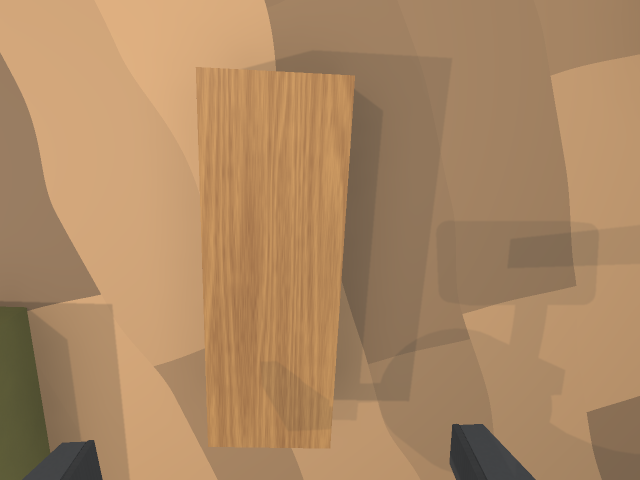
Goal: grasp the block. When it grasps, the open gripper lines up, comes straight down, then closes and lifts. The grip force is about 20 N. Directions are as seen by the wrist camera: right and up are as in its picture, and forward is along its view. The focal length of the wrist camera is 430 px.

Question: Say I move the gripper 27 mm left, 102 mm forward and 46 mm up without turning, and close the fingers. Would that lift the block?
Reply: No.

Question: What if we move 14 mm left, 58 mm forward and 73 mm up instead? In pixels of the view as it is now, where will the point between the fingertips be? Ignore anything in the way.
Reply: (256, 186)

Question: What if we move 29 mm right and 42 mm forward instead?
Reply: (372, 391)
